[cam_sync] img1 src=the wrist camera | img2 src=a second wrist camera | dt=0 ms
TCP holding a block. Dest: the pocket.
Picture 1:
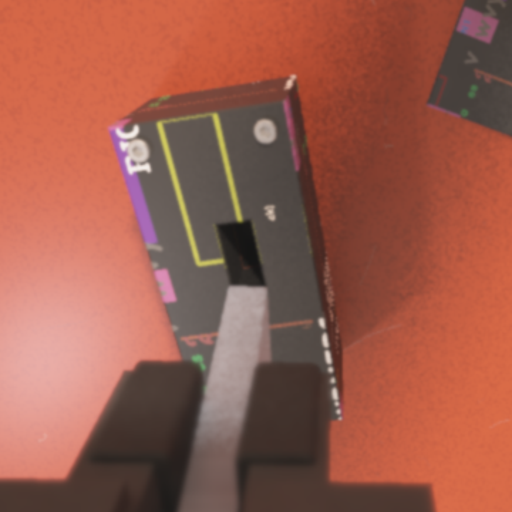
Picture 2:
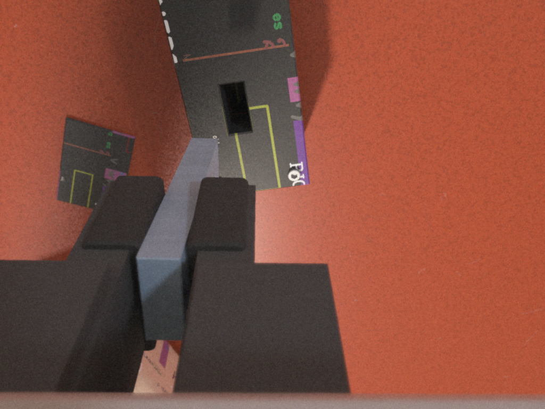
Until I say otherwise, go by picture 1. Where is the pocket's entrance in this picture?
[242, 259]

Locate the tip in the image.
[251, 324]

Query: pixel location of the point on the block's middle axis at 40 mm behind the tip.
[227, 472]

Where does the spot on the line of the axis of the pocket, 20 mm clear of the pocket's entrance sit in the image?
[231, 292]

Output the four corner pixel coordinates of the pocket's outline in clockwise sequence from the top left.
[216, 225], [250, 220], [266, 291], [234, 295]

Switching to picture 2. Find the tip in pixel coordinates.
[205, 167]

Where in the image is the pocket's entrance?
[235, 109]

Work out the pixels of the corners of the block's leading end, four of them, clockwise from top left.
[191, 137], [217, 138], [219, 195], [194, 194]

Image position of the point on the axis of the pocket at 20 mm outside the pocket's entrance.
[233, 133]

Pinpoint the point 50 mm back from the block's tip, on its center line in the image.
[172, 269]

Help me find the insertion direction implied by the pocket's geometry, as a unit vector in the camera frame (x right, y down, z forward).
[-0.02, -0.54, 0.84]

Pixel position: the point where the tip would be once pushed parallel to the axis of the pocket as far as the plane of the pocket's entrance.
[217, 113]

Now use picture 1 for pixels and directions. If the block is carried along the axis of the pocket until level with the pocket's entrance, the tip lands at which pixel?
[268, 253]

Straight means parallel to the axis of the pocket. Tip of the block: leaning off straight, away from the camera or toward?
Toward

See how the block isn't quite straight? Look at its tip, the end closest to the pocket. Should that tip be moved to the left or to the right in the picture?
Right

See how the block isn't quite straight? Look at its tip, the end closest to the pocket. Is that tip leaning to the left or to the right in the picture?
Left

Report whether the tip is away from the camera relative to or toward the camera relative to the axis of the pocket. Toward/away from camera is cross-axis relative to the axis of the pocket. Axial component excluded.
Toward

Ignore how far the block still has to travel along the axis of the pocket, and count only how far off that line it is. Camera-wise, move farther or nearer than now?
Farther

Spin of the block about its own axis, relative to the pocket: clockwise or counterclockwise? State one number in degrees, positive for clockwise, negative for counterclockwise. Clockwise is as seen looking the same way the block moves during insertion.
10

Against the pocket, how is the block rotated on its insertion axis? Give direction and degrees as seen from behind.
Clockwise 10°
